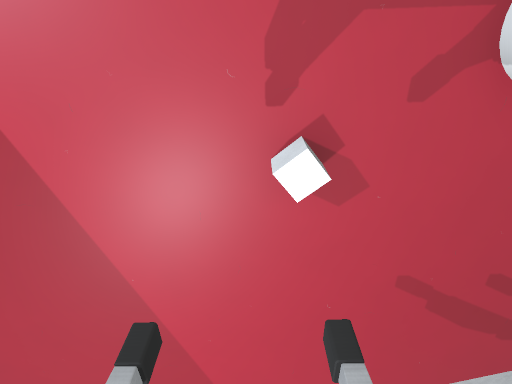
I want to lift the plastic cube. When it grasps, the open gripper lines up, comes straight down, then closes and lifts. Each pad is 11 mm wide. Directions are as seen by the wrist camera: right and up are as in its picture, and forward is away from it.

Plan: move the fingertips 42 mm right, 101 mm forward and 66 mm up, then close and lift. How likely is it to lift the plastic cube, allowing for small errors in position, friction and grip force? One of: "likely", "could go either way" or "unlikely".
unlikely
